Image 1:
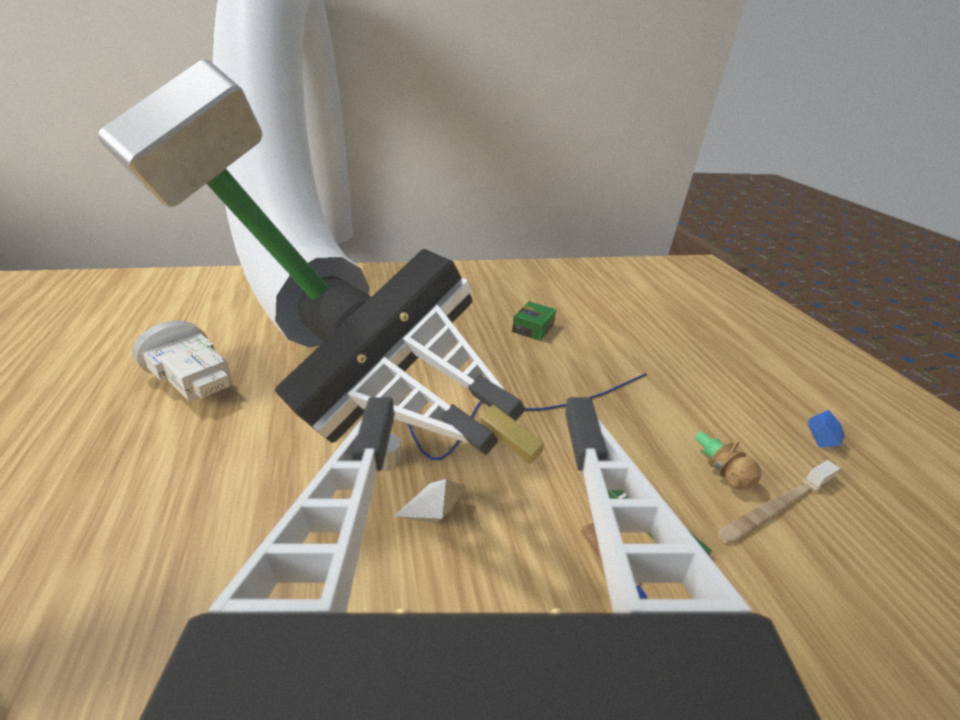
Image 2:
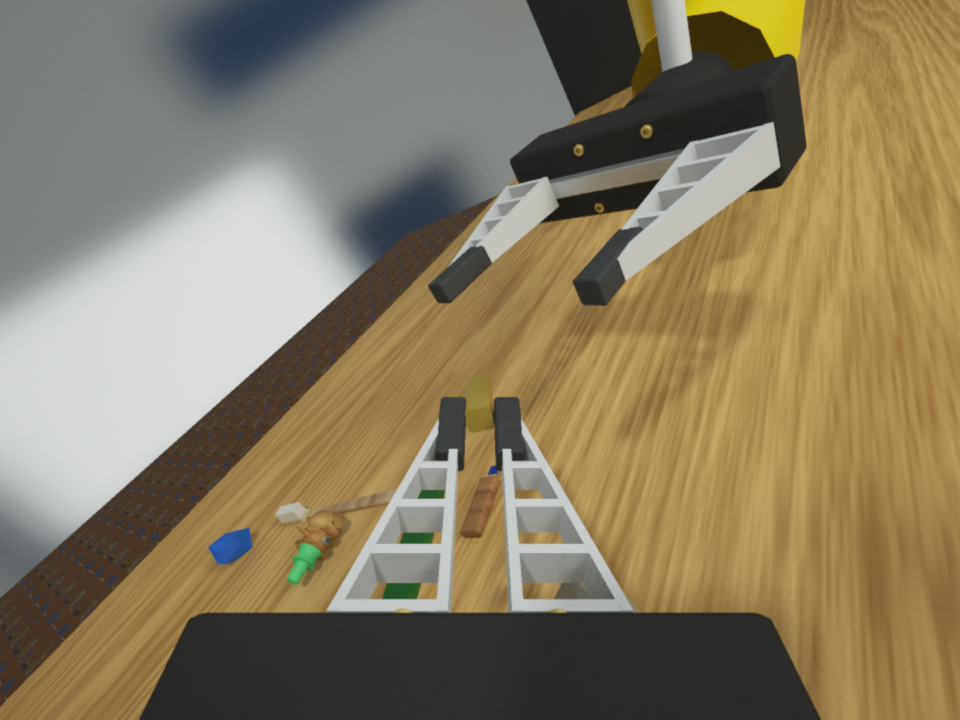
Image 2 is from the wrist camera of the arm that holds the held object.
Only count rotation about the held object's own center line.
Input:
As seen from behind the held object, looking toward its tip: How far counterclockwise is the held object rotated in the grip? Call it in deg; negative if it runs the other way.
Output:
13

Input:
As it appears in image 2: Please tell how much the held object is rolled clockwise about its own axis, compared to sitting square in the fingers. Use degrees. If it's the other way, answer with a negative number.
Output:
-13

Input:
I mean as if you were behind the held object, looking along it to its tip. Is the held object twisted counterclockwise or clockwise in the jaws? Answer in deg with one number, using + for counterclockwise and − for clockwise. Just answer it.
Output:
13
